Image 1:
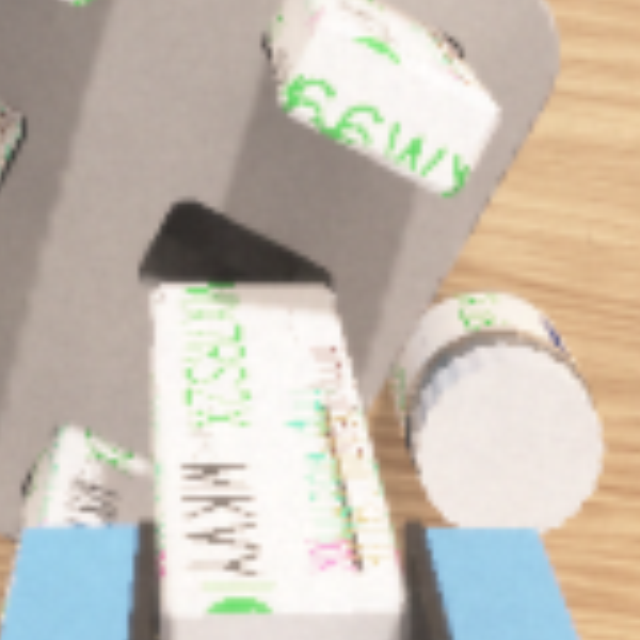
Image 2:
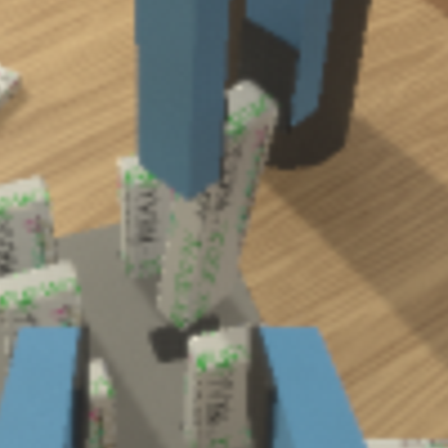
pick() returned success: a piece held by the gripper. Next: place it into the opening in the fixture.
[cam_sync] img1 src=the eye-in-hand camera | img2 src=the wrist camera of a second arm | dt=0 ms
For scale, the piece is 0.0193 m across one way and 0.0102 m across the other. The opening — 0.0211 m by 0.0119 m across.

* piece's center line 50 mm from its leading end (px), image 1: (270, 542)
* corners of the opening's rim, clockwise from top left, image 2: (146, 330), (219, 312), (233, 346), (158, 365)
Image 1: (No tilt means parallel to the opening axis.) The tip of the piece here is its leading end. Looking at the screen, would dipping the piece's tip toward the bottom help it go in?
Yes
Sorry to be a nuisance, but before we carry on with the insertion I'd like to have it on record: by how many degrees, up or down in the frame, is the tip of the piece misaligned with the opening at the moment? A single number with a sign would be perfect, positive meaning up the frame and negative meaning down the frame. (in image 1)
+5.6°
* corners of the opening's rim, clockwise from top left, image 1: (178, 191), (342, 276), (292, 364), (130, 282)
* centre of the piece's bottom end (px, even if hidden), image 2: (193, 299)
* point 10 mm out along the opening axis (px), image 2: (190, 316)
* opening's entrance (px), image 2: (189, 338)
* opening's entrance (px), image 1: (236, 279)
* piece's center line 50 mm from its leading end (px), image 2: (221, 171)
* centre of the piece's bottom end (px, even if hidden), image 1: (240, 326)
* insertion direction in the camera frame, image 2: [0.02, 0.56, 0.83]
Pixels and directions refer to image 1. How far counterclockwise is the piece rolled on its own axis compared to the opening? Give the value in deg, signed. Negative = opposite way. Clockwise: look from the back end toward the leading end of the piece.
27.9
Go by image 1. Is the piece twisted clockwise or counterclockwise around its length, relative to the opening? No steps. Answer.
counterclockwise
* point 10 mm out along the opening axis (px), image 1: (237, 302)
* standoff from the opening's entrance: 17.7 mm
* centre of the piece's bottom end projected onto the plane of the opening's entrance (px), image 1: (238, 284)
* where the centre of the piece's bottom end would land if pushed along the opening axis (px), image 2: (192, 339)
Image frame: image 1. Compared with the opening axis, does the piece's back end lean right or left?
right
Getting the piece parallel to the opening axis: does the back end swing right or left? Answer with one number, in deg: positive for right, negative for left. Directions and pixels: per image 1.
-2.2
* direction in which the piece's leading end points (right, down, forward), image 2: [-0.08, 0.53, 0.85]
